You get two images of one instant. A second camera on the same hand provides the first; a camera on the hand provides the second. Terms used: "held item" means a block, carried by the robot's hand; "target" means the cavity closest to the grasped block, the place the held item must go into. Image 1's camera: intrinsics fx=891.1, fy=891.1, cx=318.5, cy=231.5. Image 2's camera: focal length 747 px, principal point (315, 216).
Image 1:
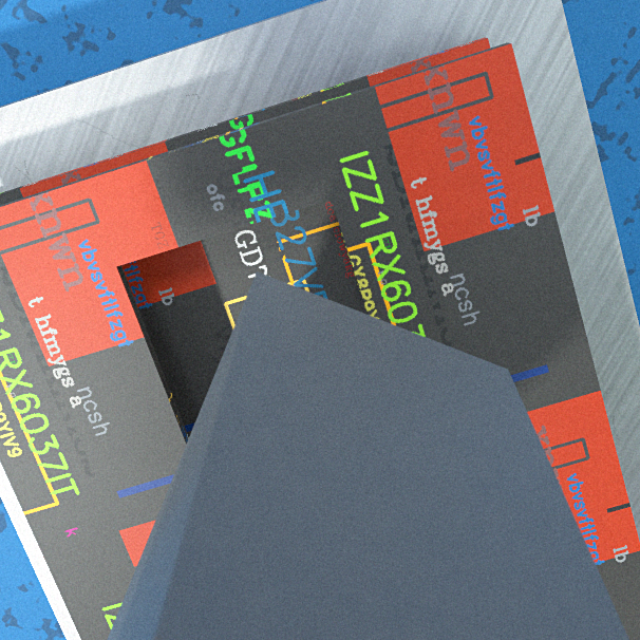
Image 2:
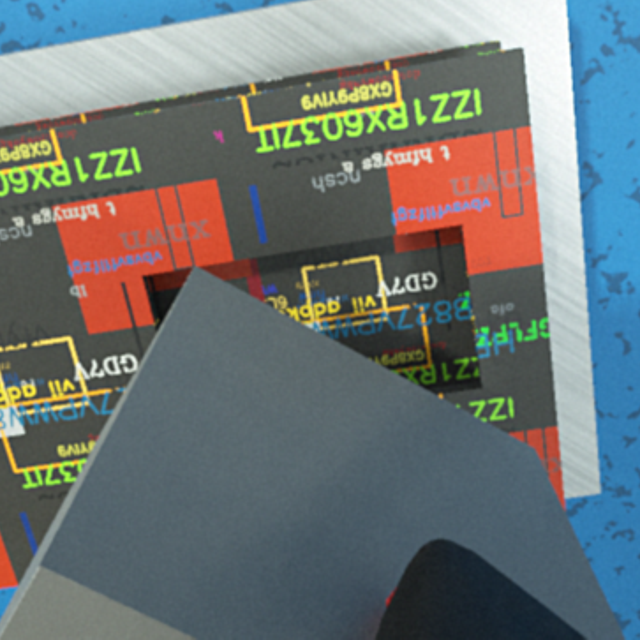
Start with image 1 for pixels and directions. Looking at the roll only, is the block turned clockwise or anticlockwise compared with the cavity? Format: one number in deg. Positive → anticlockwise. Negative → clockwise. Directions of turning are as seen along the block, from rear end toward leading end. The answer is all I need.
-40
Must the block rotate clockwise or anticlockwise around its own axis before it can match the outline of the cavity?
Anticlockwise
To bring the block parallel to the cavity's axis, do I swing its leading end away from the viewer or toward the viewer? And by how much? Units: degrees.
Away, 1°
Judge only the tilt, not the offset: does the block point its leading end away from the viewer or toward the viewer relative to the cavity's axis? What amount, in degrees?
Toward, 1°
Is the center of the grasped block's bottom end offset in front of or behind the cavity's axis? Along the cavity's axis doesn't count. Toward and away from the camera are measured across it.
In front
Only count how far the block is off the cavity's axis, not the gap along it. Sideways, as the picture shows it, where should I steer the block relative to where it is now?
Further left
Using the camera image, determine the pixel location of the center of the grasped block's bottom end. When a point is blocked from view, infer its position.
(292, 522)
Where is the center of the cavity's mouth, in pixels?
(285, 407)
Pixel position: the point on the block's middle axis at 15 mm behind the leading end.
(284, 616)
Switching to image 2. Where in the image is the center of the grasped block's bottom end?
(316, 441)
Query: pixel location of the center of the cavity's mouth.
(315, 333)
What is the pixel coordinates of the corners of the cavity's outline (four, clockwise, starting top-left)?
(141, 275), (462, 224), (482, 388), (182, 432)
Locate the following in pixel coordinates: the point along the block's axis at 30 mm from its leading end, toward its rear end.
(312, 618)
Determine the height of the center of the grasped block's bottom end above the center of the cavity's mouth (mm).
29 mm
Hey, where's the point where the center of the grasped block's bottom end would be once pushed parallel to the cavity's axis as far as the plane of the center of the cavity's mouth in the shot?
(317, 341)
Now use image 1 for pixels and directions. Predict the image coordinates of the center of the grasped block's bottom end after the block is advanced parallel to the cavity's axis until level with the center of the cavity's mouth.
(295, 404)
